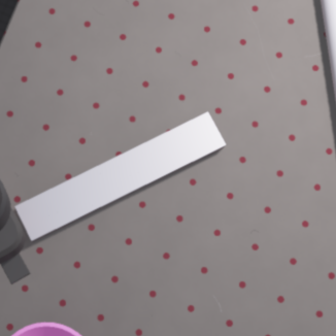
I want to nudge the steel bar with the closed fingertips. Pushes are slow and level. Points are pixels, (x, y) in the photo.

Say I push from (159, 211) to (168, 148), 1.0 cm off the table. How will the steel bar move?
It slides, and turns counterclockwise by about 15° (seen from above).
